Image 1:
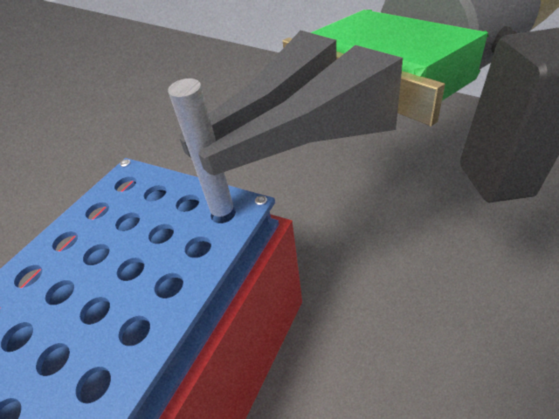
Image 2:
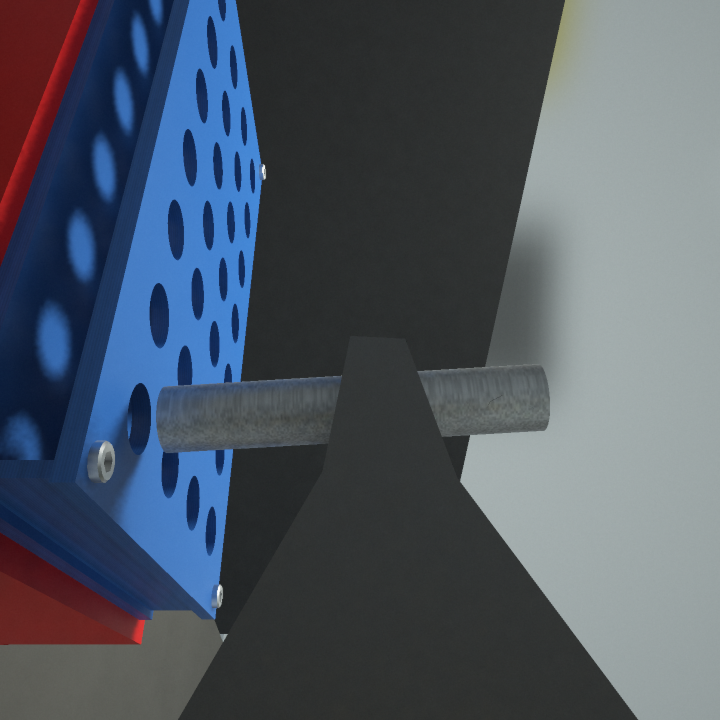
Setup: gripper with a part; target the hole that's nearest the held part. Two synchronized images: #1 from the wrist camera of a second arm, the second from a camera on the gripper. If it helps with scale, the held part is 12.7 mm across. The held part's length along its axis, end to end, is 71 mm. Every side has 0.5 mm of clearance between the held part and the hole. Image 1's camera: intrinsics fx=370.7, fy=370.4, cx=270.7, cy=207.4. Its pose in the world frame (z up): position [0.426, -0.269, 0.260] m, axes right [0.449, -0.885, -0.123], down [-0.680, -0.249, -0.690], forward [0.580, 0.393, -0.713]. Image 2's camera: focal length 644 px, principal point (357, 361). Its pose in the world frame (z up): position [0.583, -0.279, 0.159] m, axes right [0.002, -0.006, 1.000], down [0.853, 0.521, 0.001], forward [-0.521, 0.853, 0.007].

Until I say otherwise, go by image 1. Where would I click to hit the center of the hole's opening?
(223, 213)

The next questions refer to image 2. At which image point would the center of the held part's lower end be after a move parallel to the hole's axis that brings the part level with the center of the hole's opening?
(139, 419)

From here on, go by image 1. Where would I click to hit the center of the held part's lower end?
(221, 207)

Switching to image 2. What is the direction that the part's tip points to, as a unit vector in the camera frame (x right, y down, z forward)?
[-1.00, 0.06, 0.01]

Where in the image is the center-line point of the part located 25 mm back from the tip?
(298, 411)

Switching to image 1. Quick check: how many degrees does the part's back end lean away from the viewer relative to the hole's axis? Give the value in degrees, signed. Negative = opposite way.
-4

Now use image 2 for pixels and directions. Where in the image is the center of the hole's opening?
(139, 418)

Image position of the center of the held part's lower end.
(167, 419)

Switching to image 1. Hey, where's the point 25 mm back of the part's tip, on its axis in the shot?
(210, 173)

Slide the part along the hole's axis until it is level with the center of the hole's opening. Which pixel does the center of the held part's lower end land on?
(223, 213)

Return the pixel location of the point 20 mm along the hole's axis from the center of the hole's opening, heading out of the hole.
(214, 186)

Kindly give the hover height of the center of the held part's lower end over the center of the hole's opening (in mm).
5.2
